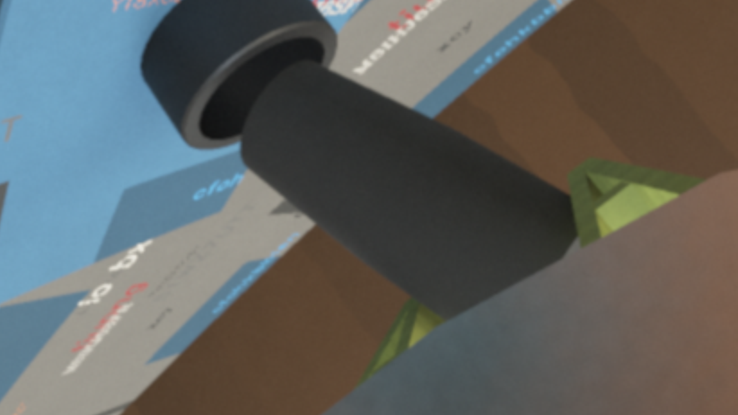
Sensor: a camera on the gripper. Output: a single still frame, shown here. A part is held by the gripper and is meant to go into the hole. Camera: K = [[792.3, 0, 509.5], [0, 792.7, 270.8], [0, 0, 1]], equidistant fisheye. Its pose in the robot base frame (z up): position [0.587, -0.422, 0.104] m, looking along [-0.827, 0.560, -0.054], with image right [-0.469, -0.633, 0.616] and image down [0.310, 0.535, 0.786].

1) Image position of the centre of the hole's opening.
[262, 90]
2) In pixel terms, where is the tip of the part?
[282, 116]
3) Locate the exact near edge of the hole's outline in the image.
[243, 63]
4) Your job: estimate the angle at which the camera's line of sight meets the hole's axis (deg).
66
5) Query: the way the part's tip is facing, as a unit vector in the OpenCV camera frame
[-0.84, -0.53, 0.14]
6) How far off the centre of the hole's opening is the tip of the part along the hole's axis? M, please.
0.0050 m
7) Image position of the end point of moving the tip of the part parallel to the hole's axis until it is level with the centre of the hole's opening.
[263, 89]
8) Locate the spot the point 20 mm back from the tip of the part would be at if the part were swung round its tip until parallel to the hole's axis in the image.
[369, 232]
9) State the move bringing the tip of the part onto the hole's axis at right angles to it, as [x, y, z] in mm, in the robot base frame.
[0.0, 0.1, 0.0]
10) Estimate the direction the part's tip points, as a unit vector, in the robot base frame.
[0.11, 0.32, -0.94]
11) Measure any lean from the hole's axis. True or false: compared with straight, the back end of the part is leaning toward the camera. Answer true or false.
true
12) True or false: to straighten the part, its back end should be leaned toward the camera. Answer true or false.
false
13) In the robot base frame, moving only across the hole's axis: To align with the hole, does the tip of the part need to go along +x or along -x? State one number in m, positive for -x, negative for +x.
0.0000
